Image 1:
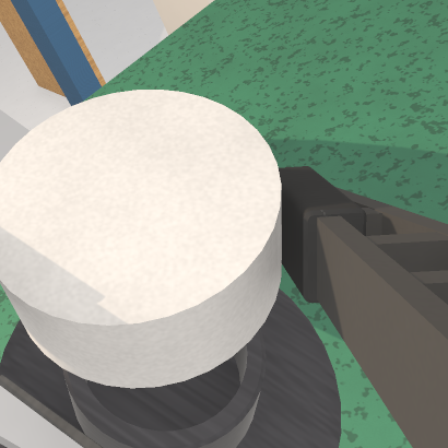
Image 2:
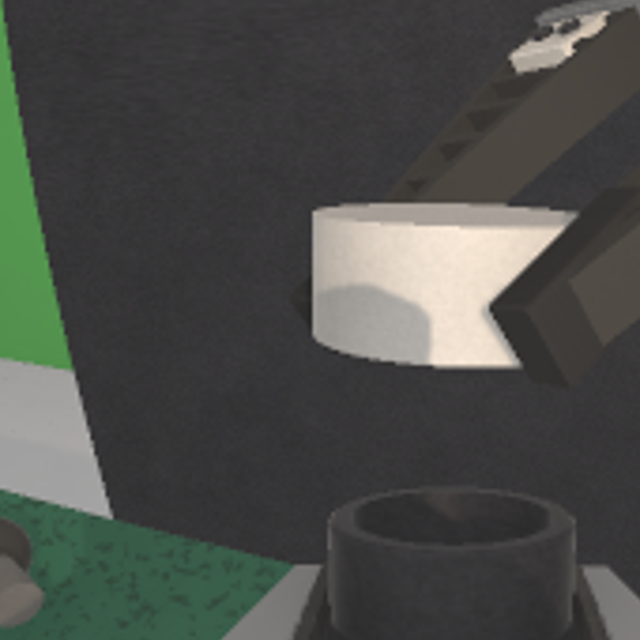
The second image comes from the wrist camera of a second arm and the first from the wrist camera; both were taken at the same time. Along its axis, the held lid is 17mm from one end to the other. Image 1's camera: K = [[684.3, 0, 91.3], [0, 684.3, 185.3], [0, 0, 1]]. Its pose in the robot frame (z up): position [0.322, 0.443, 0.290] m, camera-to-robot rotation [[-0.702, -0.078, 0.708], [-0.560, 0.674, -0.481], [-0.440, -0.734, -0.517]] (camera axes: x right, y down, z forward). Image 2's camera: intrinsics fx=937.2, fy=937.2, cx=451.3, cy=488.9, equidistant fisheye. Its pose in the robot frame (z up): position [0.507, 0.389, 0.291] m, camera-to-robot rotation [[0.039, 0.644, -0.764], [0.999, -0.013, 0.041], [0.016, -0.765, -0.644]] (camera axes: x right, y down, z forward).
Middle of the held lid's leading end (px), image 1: (143,262)
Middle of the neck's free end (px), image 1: (162,347)
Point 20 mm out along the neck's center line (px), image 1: (161,294)
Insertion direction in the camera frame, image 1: [0.09, 0.62, 0.78]
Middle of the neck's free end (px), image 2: (451,515)
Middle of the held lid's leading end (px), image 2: (457,333)
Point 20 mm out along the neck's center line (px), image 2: (452,384)
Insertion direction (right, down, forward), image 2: [-0.01, 0.97, 0.24]
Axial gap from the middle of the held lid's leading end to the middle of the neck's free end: 27.8 mm
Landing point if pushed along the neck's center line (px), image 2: (455,520)
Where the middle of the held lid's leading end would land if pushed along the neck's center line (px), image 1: (147,341)
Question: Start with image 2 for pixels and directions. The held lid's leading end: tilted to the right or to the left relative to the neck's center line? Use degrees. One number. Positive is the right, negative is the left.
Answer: -1
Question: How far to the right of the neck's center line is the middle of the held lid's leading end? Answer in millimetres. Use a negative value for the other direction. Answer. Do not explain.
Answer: 0.6
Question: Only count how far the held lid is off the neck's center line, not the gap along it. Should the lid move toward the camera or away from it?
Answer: away
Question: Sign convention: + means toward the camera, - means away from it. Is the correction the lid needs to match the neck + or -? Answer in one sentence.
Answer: The correction is -.
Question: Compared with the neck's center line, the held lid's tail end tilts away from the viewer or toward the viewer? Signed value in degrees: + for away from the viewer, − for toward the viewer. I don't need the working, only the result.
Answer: -8
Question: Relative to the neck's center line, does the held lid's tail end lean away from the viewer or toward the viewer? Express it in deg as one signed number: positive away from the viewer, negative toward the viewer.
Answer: -8
